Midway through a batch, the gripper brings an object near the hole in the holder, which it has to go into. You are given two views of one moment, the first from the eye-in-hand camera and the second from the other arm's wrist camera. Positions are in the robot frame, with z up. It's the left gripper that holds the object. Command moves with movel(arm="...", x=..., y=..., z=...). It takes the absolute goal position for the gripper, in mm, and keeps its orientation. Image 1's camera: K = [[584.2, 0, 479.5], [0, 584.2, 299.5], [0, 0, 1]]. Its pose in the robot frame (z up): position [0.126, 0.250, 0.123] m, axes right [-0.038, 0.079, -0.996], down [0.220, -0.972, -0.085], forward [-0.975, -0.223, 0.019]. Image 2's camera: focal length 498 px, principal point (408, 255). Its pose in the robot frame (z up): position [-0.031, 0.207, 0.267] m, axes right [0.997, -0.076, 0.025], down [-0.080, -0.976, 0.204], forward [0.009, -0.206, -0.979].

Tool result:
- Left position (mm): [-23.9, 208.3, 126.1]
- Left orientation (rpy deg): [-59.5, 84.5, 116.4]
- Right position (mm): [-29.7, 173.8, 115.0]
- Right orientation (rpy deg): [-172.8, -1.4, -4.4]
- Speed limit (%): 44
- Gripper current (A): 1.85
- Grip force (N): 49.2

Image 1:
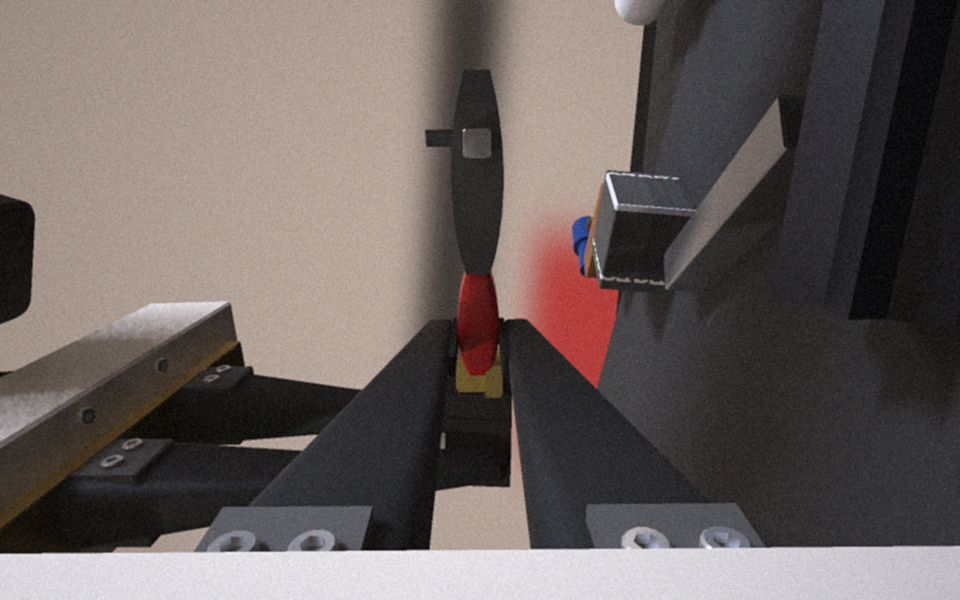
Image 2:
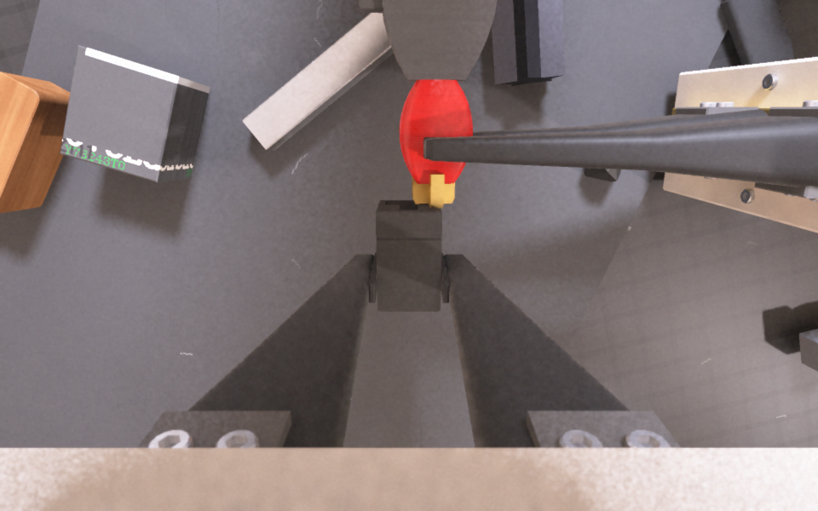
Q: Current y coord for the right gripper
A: 173.8 mm
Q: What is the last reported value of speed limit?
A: 44%
